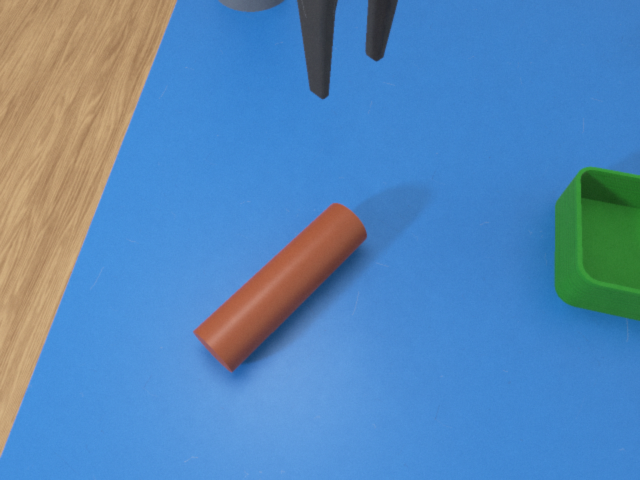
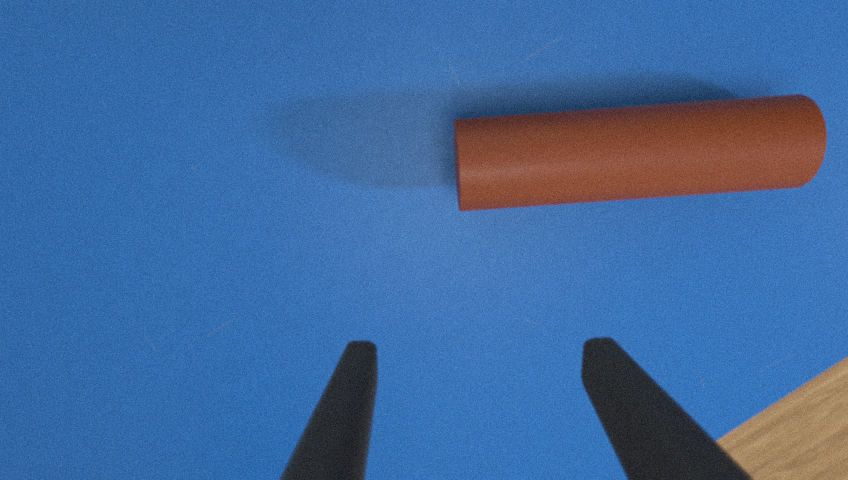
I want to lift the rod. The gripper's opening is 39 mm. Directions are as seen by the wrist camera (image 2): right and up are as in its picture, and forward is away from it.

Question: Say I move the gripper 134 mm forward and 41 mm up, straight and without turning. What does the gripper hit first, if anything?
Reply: The rod

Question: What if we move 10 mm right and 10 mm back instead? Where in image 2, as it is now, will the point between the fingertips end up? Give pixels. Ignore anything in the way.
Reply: [545, 374]

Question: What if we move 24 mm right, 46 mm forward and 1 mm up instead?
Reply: [549, 320]

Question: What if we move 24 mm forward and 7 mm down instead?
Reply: [468, 366]

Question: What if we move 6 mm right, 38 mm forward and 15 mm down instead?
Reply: [488, 387]
